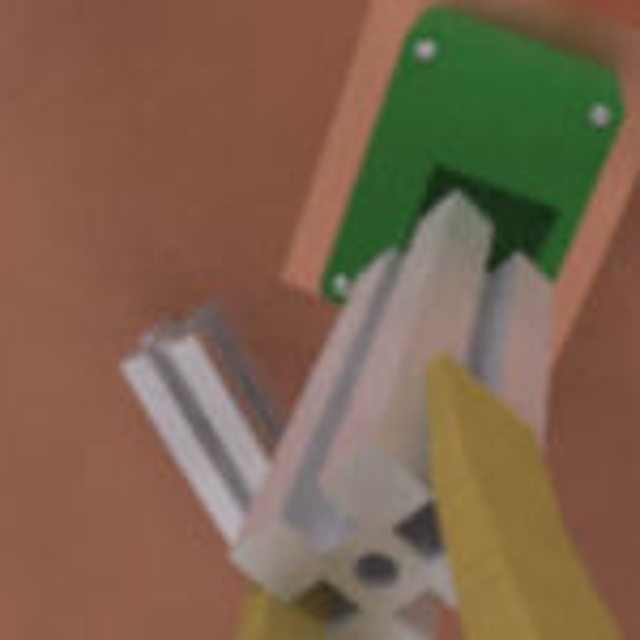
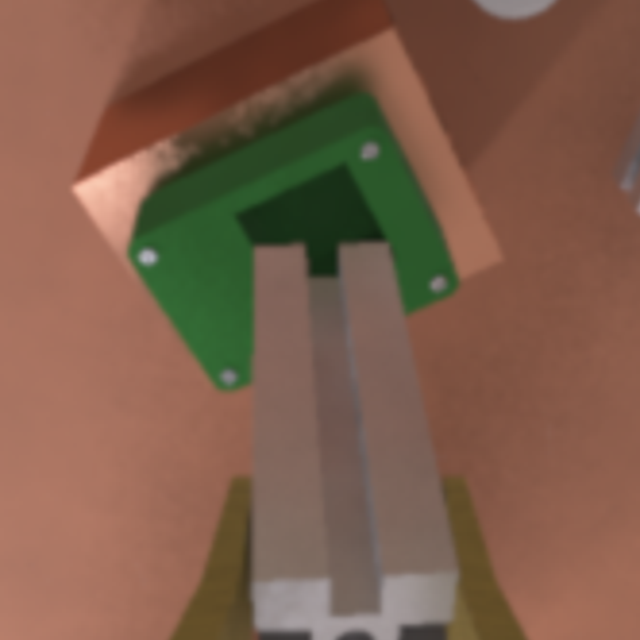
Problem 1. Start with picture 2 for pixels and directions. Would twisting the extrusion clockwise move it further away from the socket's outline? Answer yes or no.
Yes
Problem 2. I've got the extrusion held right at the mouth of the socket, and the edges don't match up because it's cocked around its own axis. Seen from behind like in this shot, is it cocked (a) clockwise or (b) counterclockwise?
a
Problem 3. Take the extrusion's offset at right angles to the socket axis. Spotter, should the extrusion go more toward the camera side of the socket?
Yes
